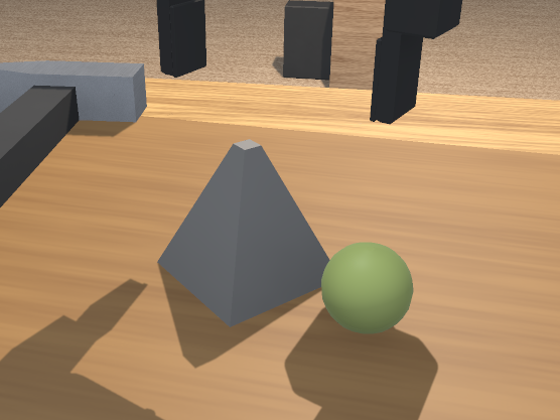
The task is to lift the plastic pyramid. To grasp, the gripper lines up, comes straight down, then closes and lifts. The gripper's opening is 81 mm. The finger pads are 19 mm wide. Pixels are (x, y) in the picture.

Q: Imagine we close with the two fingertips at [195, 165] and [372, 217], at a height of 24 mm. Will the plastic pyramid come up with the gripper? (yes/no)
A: no
